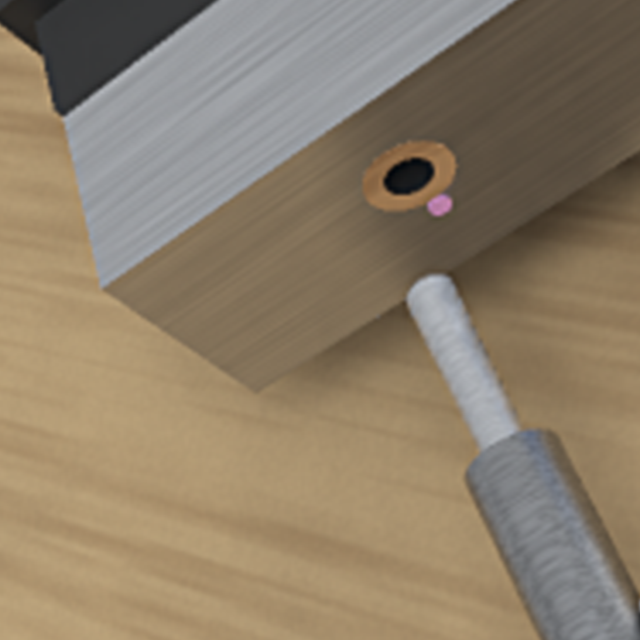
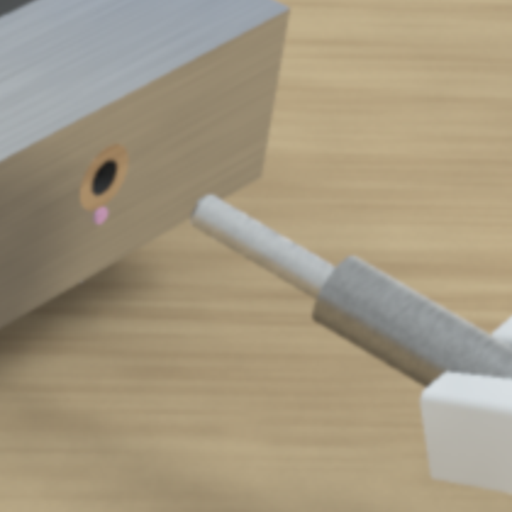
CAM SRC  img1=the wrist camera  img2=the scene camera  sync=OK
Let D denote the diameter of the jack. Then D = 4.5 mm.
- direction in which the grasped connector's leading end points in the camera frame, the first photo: [-0.32, -0.85, 0.42]
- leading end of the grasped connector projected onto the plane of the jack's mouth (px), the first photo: [387, 162]
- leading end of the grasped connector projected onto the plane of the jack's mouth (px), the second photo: [104, 156]
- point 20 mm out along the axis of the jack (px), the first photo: [467, 359]
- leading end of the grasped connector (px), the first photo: [426, 286]
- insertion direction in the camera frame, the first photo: [-0.18, -0.87, 0.46]
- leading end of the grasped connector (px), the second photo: [198, 208]
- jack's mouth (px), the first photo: [409, 176]
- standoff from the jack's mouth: 13.7 mm
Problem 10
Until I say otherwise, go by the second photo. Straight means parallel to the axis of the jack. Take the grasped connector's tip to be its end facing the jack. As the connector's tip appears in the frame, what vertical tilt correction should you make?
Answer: Tip tilted down
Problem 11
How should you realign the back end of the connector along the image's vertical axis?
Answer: Tilt it up
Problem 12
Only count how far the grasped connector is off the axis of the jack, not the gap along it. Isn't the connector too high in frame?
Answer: Yes
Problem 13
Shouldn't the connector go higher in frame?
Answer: No
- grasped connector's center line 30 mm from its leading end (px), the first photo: [574, 587]
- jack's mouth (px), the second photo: [104, 177]
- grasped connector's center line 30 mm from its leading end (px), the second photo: [429, 344]
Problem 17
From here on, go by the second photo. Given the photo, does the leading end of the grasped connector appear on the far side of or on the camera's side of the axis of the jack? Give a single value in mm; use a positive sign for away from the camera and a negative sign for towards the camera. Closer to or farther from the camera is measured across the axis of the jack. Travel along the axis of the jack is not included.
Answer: -2.1
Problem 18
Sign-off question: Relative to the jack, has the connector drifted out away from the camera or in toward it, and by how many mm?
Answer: In toward the camera, 2.1 mm
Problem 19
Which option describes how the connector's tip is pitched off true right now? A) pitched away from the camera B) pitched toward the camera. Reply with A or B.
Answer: B
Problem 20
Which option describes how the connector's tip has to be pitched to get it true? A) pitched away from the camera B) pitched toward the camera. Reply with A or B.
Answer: A
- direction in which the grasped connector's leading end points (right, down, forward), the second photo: [-0.74, -0.53, 0.41]
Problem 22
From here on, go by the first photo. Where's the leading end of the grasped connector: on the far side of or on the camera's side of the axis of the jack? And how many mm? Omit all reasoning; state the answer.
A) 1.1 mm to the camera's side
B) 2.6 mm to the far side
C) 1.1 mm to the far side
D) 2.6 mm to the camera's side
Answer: D
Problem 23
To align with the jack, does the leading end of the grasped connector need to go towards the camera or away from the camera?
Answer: away
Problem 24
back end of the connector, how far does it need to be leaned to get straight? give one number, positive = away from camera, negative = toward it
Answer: -4°
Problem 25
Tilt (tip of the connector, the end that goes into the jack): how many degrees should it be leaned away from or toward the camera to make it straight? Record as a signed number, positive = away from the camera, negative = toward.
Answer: 4°
